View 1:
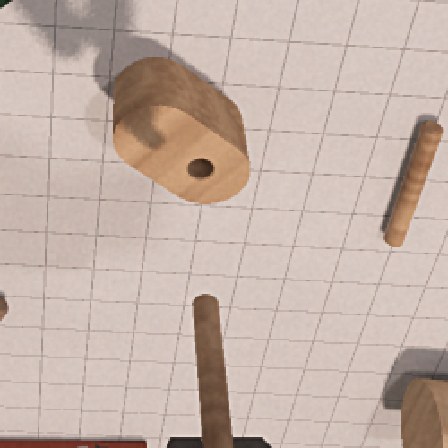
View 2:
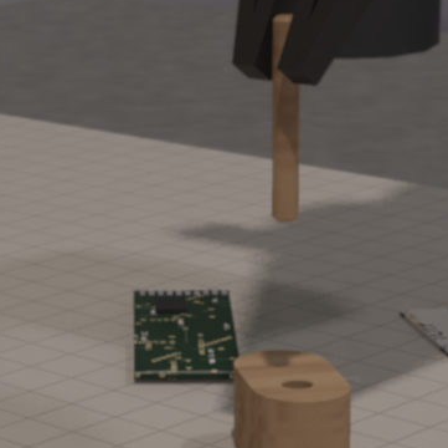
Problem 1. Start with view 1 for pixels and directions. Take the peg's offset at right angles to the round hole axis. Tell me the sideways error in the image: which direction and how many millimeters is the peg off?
Left, 1 mm
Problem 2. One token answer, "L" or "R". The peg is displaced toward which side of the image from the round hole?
L
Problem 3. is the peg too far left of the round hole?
yes
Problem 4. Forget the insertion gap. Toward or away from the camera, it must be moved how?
Toward the camera
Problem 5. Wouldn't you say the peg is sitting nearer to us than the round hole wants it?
No
